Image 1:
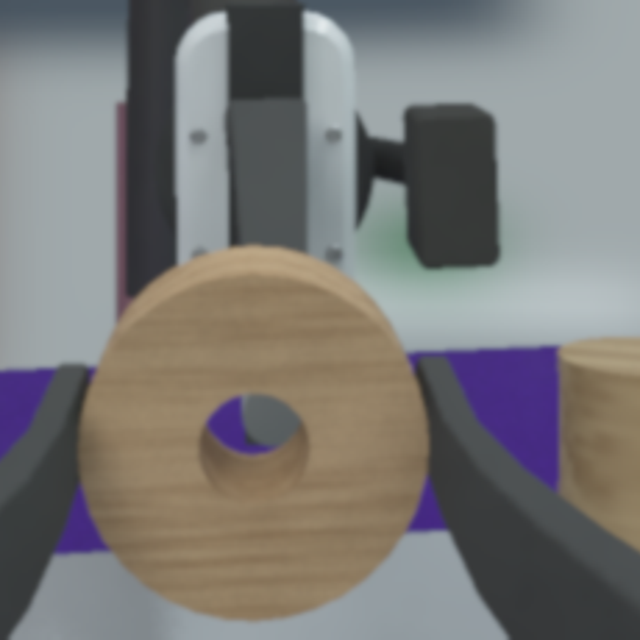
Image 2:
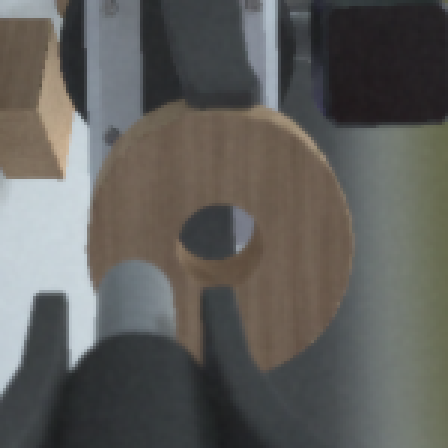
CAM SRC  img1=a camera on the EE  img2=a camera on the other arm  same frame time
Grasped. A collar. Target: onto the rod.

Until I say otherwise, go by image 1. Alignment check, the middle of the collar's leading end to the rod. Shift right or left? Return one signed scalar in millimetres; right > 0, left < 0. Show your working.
Leading end at (253, 404), rod at (274, 415)
Gap along the axis ≈ 24.6 mm
Pushed straight on, it lands at (253, 329)
Its miss has a component of 18.5 px left
Scale that way ≈ 6.73 px/mm
Offset = 18.5 / 6.73 = 2.7 mm
Final answer: +2.7

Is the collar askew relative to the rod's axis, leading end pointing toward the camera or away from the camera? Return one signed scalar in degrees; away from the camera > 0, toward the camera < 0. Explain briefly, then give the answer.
Leading end at (253, 404)
10 mm back along its center line: (254, 443)
If it were straight, that would be at (254, 443)
The difference has a component of 0.0 px toward the camera
At about 8.67 px/mm, that's 0.0 / 8.67 = 0.0 mm
Its tail end leans asin(0.0 / 10) = 0° that way
Final answer: 0

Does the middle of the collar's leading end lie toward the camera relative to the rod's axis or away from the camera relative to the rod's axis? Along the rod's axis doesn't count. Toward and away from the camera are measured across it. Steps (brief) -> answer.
Image 1: leading end at (253, 404), rod at (274, 415)
Image 2: leading end at (220, 246), rod at (134, 298)
Let g be the gap along the axis, d the offset away from image 1's camera, and s the offset to the right in image 1
s ≈ -2.8 mm
In image 1 it looks -1.4 mm out along the axis: 0.42 g + 0.91 d + 0.02 s = -1.4
In image 2 it looks 12.8 mm across the axis (right is positive): -1.0 d + 0.02 s = 12.8
Solving: g = 24.7 mm, d = -12.9 mm
Final answer: toward
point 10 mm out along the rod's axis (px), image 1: (276, 448)
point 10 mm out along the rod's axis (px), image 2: (133, 267)
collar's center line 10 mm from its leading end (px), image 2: (214, 223)
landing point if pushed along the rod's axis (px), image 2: (238, 319)
